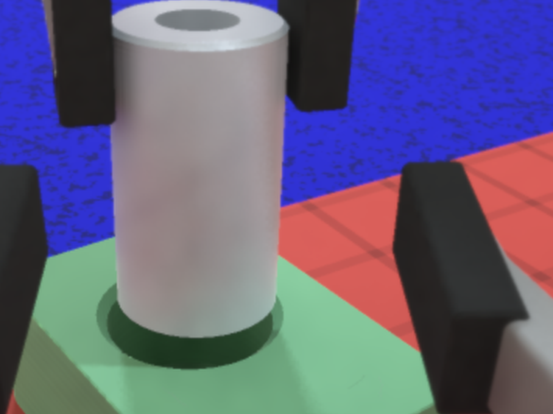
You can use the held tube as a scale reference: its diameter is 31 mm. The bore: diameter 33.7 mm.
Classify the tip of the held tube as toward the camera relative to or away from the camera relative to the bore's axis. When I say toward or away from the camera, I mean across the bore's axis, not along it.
toward
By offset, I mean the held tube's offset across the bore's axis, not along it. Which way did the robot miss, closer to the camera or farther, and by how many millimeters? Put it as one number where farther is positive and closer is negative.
-3 mm
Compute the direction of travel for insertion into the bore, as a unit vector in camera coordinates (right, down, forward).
[-0.03, 0.88, 0.48]
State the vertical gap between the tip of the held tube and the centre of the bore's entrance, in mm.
6 mm
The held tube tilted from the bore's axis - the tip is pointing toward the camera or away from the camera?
toward
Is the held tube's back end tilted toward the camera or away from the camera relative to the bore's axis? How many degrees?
away, 2°
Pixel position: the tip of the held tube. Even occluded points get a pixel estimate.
(197, 292)
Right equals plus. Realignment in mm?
-1 mm
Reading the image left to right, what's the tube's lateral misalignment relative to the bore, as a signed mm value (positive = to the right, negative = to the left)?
+1 mm
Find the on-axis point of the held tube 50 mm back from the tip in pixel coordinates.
(197, 43)
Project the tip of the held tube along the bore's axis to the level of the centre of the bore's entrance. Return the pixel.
(196, 319)
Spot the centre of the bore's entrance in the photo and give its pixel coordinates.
(190, 310)
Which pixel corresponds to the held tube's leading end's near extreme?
(196, 337)
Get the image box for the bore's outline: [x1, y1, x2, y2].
[107, 266, 273, 362]
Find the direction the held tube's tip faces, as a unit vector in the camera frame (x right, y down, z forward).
[-0.02, 0.90, 0.45]
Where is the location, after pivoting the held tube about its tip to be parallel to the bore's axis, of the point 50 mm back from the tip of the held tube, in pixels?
(199, 46)
